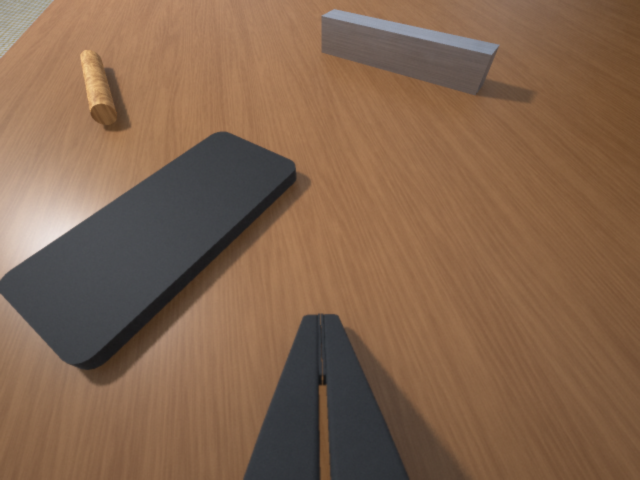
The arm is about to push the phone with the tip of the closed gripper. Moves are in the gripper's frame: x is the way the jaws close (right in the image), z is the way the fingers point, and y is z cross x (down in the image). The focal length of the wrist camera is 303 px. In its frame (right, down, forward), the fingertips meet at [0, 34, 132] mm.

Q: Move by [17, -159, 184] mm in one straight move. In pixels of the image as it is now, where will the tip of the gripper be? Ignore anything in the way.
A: [332, 40]

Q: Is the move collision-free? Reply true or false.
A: true
